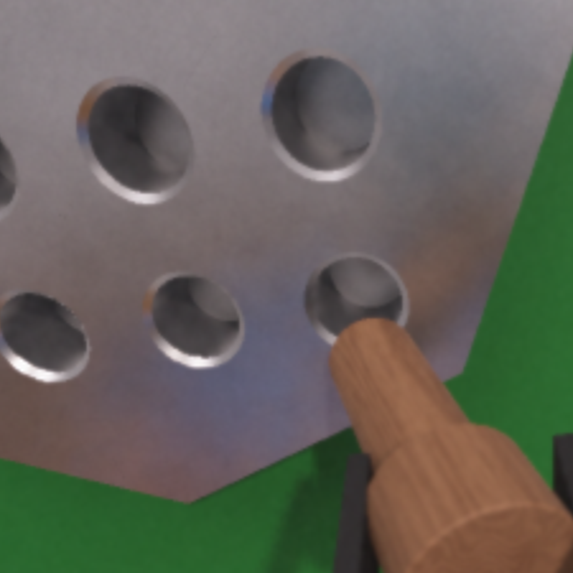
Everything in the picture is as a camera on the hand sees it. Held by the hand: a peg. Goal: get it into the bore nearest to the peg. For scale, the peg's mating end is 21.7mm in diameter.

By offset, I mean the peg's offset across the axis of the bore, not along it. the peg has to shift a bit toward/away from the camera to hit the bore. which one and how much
toward, 10.9 mm
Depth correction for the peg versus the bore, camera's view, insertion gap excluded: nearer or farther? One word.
nearer
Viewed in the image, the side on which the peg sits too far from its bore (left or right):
Right
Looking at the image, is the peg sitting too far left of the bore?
No
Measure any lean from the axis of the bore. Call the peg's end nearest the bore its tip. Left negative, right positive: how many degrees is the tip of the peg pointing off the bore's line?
-19°
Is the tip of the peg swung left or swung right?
It's swung left.
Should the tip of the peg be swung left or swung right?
It should be swung right.
